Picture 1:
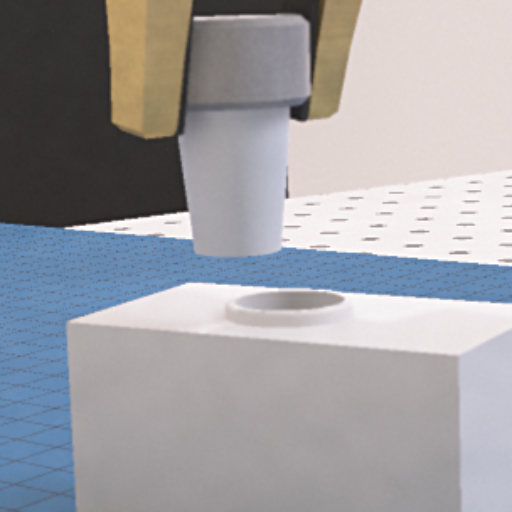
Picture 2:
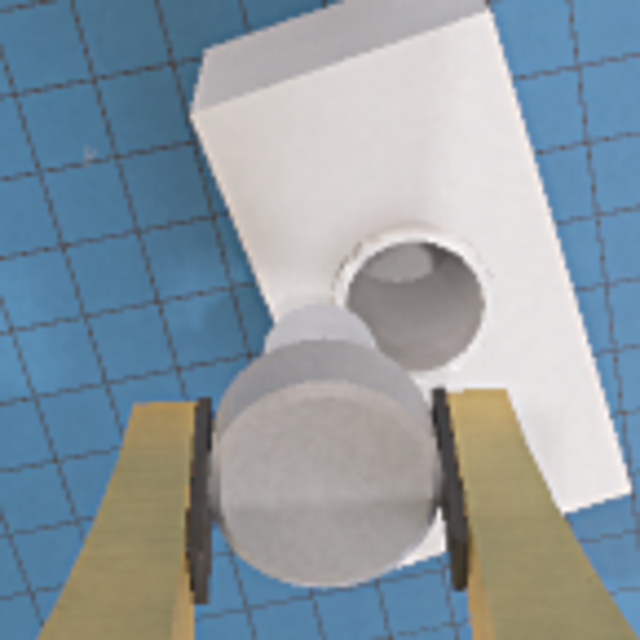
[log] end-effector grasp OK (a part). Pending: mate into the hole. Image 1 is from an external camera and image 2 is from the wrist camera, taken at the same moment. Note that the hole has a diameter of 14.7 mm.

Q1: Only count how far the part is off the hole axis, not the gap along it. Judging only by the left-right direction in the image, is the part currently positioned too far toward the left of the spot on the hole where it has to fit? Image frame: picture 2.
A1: Yes

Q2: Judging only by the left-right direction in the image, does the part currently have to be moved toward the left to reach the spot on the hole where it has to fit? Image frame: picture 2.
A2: No

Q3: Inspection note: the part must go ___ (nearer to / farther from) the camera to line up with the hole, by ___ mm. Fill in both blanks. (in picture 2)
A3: Nearer to, 0.6 mm

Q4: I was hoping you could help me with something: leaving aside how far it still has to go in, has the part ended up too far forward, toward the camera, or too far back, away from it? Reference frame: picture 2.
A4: back
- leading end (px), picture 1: (237, 249)
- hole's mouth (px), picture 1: (289, 300)
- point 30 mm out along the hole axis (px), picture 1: (282, 71)
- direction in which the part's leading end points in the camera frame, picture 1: [0.03, 0.99, 0.16]
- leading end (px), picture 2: (320, 355)
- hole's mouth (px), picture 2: (414, 308)
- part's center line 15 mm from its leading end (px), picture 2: (323, 420)
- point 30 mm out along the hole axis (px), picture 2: (440, 433)
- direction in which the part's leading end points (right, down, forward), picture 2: [-0.10, -0.48, 0.87]
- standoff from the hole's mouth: 8.2 mm
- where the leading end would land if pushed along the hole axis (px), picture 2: (319, 324)
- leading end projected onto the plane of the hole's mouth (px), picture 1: (240, 313)
